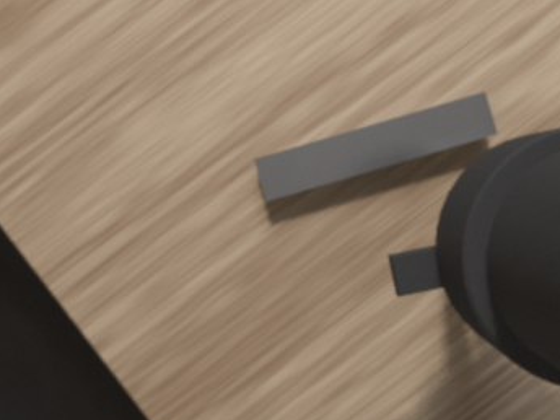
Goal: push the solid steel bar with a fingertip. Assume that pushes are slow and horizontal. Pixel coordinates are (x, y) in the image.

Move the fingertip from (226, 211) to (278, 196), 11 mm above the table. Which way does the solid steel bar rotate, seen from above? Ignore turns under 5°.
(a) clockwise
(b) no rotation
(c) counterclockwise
b
